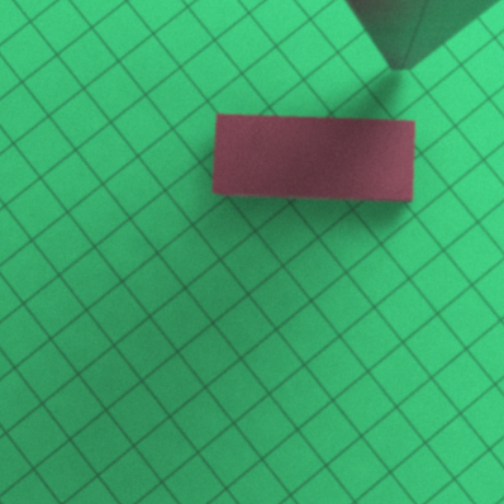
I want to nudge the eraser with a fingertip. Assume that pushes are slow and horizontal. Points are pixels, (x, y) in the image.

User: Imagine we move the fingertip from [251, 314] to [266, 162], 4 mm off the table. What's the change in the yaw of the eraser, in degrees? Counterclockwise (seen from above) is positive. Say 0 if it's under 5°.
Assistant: -20
